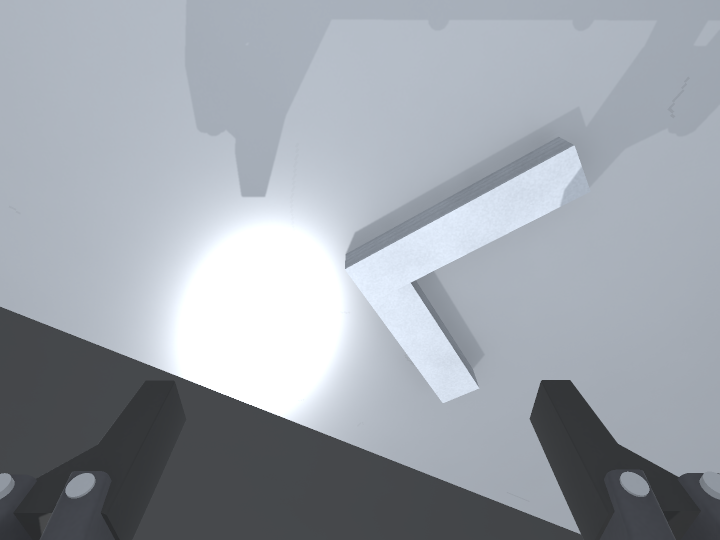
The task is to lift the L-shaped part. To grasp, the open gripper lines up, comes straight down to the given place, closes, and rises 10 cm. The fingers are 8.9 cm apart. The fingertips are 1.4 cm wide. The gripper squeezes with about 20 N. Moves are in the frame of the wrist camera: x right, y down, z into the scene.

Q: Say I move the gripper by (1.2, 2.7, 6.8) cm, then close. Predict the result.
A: The fingers miss it, and close on air.
